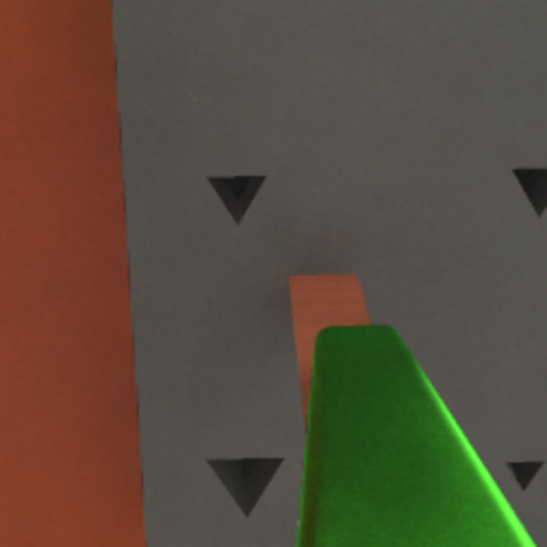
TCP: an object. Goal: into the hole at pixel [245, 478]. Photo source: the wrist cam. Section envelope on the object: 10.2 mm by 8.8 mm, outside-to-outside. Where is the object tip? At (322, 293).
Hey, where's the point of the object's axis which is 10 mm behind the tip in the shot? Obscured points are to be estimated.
(327, 320)
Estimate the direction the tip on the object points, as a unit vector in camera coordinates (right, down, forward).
[0.00, -0.30, 0.95]
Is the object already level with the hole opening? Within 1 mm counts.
yes
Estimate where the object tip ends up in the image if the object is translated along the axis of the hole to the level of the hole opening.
(322, 292)
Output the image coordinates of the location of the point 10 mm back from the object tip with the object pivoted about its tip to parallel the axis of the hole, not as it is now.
(327, 320)
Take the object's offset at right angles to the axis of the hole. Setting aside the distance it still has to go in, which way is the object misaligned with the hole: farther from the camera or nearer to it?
Nearer
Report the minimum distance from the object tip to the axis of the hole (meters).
0.0335
